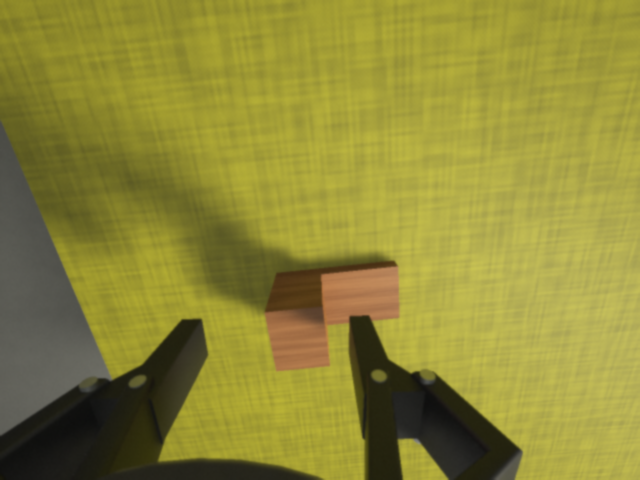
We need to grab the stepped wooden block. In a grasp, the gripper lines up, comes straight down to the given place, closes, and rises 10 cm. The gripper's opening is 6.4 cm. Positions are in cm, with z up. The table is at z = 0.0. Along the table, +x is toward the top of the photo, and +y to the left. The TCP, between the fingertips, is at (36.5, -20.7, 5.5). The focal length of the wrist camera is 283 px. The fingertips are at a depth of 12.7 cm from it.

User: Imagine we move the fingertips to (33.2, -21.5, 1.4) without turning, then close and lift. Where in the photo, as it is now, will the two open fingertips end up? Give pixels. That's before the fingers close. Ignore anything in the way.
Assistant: (250, 339) and (353, 337)

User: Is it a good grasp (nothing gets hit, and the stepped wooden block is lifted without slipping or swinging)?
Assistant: Yes

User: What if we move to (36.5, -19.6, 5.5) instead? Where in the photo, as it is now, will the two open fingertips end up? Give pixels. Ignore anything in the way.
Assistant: (180, 337) and (324, 334)

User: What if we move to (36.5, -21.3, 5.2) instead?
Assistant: (222, 333) and (362, 330)

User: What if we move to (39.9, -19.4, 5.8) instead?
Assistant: (159, 271) and (321, 268)

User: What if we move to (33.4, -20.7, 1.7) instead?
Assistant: (236, 339) and (341, 337)

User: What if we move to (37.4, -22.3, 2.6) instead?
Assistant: (254, 287) and (374, 285)

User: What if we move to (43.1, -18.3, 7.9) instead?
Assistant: (62, 203) and (283, 199)

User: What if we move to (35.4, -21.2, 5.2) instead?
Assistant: (221, 354) and (358, 351)

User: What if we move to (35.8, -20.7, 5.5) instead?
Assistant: (207, 350) and (348, 347)
